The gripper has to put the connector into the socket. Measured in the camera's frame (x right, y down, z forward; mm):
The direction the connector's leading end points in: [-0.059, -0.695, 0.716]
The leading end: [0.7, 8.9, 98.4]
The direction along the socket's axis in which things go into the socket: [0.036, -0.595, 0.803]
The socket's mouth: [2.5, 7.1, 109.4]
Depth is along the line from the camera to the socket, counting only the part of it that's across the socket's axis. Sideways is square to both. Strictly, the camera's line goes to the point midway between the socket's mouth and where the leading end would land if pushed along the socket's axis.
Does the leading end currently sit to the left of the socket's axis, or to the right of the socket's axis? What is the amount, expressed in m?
left, 0.0016 m

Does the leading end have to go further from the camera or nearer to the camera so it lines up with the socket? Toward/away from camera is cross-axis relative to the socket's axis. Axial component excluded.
further

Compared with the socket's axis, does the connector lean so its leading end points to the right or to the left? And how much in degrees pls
left, 5.6 deg

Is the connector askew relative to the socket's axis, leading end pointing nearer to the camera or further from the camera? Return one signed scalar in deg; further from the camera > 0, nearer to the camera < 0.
-7.6
